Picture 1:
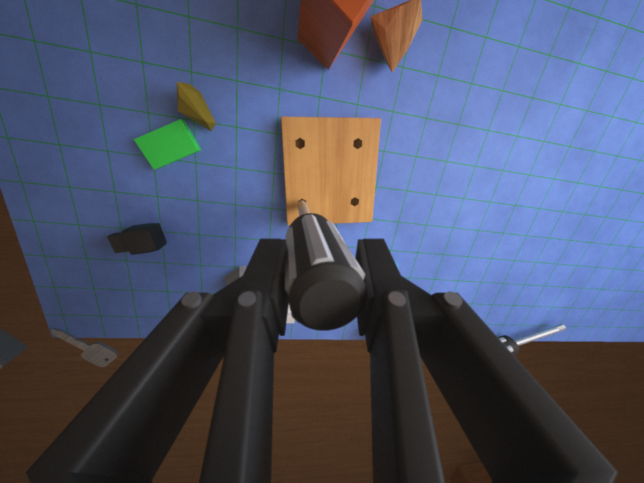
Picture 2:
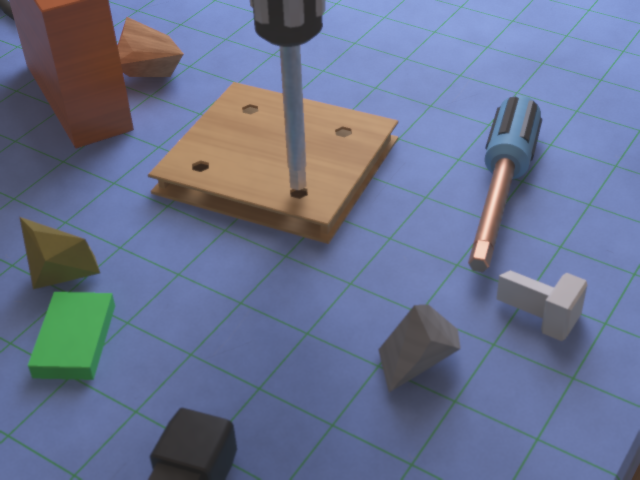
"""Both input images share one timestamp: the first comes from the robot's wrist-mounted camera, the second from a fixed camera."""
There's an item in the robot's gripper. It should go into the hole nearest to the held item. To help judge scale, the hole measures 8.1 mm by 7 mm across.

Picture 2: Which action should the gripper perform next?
It's lined up and straight, so guide it straight in.

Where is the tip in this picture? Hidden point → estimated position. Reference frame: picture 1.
[302, 204]

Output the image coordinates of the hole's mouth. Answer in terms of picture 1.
[302, 203]

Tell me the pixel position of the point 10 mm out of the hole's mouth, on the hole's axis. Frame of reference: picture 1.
[302, 206]

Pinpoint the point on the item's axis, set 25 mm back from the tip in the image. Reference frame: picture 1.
[304, 212]

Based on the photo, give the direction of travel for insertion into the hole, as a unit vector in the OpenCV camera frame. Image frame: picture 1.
[-0.14, -0.37, 0.92]

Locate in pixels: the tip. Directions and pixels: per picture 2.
[298, 185]

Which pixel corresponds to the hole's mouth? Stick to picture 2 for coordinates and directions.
[298, 192]

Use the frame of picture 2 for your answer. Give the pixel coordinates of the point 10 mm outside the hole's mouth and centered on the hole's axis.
[297, 172]

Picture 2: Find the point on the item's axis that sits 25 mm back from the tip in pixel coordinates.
[295, 133]

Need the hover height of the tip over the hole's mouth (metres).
0.0039

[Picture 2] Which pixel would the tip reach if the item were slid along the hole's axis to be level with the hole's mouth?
[298, 193]

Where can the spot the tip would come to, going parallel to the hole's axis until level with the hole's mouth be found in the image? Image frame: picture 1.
[301, 203]
